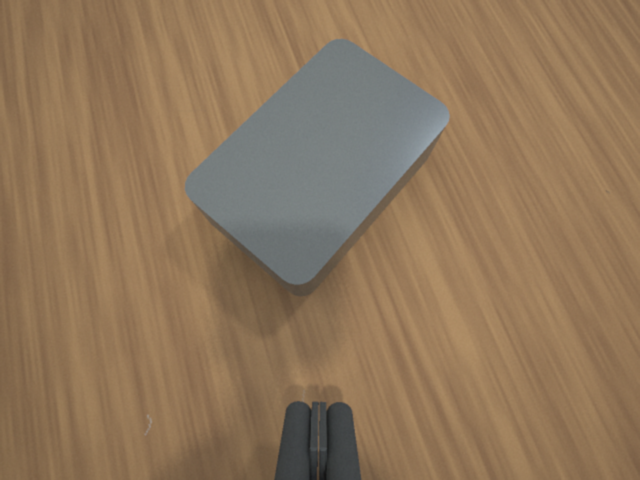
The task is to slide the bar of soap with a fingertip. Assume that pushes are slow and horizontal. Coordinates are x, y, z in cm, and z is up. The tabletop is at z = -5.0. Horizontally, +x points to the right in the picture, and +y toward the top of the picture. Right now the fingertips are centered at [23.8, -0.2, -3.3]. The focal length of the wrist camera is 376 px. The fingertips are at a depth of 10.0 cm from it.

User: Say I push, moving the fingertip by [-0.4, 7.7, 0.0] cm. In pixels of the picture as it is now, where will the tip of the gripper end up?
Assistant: [306, 174]

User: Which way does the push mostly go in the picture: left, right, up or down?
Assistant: up

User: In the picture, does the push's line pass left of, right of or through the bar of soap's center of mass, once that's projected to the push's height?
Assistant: Left of it

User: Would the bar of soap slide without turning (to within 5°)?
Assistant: No.

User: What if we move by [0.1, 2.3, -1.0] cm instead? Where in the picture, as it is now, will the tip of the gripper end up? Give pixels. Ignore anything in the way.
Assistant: [322, 346]

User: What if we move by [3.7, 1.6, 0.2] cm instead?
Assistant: [453, 373]

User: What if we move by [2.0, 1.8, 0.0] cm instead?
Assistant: [388, 365]

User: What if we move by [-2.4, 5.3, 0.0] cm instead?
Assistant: [240, 244]
